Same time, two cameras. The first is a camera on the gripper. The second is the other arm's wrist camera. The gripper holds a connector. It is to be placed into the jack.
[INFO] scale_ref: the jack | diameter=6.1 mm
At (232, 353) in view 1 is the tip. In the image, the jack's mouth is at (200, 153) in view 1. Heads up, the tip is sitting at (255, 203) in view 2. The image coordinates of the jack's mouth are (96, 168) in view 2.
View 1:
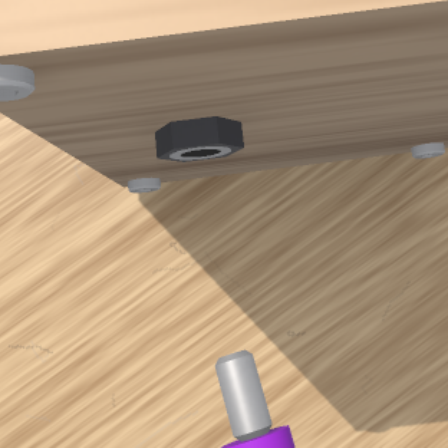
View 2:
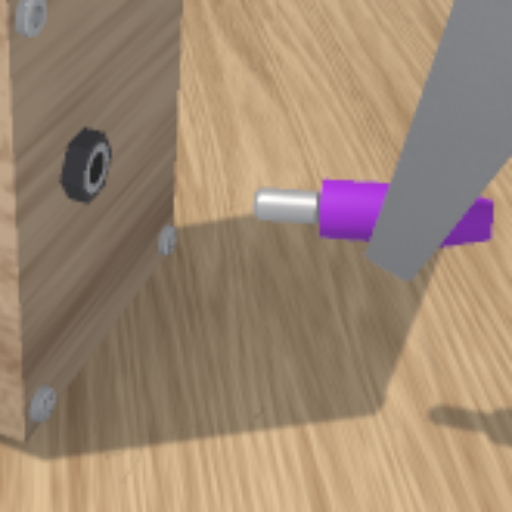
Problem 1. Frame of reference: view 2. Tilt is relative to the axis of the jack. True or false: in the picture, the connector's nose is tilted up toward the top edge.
False
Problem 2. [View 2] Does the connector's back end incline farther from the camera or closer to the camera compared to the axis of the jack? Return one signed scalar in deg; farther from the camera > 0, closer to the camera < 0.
5
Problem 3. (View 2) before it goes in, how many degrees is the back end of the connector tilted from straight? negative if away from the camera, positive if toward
-5°
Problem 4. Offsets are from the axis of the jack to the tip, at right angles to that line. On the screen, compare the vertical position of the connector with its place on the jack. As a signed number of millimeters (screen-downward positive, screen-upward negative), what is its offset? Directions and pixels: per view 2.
-1.0 mm
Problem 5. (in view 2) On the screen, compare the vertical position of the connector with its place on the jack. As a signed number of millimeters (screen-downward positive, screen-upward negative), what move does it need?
+1.0 mm
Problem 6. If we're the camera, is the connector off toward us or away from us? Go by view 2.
away from us
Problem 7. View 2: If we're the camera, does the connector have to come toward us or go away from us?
toward us
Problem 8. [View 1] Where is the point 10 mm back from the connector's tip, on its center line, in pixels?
(252, 428)
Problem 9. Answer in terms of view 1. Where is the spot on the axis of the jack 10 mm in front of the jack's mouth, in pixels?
(207, 220)
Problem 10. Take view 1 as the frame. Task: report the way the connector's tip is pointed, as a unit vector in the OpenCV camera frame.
[-0.29, -0.90, 0.34]
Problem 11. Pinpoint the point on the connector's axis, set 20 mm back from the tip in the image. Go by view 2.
(379, 212)
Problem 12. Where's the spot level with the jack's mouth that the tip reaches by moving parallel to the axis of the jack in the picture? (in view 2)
(100, 163)
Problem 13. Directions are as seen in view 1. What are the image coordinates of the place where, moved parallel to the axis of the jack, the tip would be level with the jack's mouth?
(211, 151)
